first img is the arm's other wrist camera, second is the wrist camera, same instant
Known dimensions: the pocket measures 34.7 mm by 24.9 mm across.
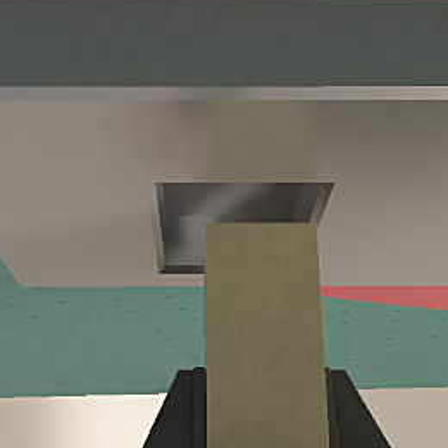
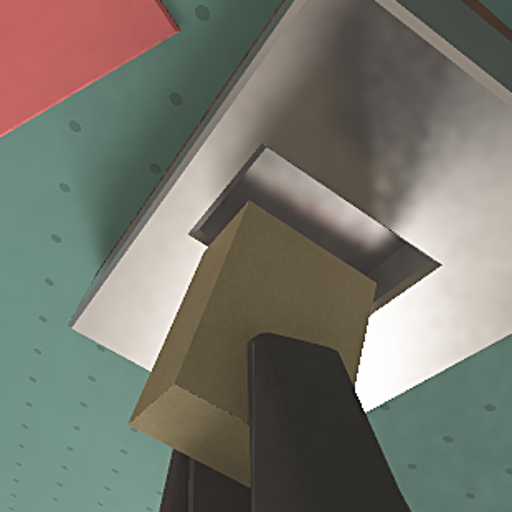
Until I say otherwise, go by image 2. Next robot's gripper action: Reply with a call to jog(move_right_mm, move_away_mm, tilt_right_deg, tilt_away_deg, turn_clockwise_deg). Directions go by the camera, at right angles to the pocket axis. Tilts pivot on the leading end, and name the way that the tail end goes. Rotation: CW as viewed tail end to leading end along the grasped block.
jog(2.7, -2.7, 0, 0, 0)

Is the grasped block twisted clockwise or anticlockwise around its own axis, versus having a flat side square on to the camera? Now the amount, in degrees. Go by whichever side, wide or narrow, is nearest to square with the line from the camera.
Clockwise, 21°
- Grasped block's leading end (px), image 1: [254, 255]
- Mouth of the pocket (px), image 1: [234, 234]
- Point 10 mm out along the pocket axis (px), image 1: [235, 290]
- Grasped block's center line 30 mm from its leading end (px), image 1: [259, 433]
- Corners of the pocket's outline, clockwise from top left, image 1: [154, 186], [324, 186], [294, 271], [165, 271]
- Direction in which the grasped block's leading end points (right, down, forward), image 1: [0.00, -0.95, 0.30]
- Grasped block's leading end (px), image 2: [288, 266]
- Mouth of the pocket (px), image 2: [309, 249]
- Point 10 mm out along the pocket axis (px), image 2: [297, 289]
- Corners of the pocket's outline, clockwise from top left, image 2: [264, 152], [431, 264], [345, 326], [196, 234]
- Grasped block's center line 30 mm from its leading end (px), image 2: [242, 407]
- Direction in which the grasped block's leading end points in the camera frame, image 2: [0.25, -0.74, 0.62]
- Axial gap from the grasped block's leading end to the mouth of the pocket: 3 mm
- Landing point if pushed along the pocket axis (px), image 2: [292, 254]
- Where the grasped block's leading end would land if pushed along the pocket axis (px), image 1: [254, 238]

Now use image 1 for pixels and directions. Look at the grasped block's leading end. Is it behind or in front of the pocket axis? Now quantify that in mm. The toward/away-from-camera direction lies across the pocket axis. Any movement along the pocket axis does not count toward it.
Behind, 2 mm

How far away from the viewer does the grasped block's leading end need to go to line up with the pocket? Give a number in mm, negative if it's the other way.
-2

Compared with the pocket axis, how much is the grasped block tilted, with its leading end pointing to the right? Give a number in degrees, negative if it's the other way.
0
